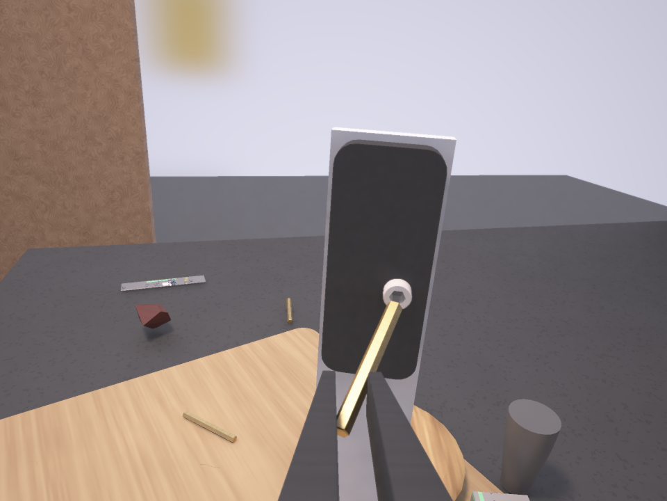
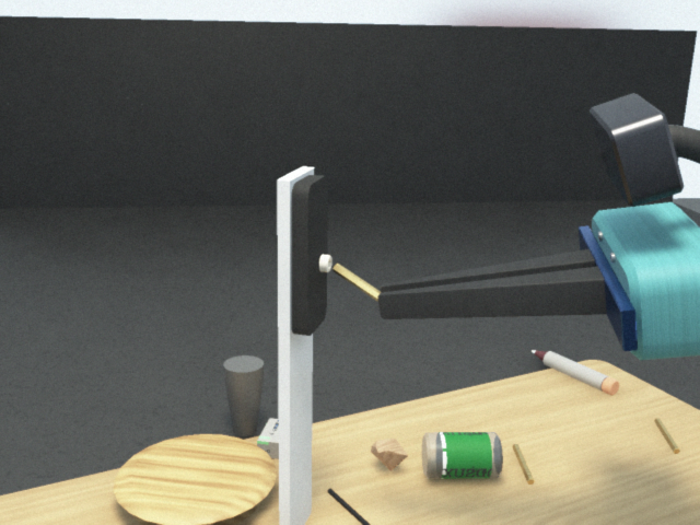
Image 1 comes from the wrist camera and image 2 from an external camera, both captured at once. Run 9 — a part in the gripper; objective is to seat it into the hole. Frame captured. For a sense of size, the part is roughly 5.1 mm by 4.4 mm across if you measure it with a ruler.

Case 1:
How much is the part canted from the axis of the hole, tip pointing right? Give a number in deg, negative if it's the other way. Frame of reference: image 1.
18
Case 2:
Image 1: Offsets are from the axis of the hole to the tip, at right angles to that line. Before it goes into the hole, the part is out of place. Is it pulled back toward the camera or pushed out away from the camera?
Pushed out
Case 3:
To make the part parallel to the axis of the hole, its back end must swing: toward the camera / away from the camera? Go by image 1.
toward
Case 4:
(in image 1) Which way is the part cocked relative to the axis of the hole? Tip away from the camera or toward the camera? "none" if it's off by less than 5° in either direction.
toward
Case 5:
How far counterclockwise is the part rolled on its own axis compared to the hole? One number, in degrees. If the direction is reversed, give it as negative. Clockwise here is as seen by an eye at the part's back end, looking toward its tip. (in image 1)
2
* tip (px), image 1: [395, 305]
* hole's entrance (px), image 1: [397, 297]
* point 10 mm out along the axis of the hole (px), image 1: [397, 313]
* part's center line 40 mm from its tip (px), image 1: [346, 417]
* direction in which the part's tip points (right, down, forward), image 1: [0.40, -0.64, 0.66]
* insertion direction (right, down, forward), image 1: [0.13, -0.36, 0.92]
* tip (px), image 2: [335, 267]
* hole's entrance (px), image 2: [329, 263]
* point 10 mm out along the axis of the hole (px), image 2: [347, 265]
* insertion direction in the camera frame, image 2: [-0.96, -0.10, 0.25]
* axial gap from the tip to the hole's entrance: 3.2 mm
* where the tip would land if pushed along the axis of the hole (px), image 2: [329, 266]
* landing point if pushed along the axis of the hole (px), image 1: [395, 301]
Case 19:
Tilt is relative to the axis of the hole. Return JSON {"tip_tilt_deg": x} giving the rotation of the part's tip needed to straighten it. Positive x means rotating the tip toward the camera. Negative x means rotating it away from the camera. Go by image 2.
{"tip_tilt_deg": 9}
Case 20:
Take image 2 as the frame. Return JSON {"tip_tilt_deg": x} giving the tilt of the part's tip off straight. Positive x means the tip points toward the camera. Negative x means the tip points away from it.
{"tip_tilt_deg": -9}
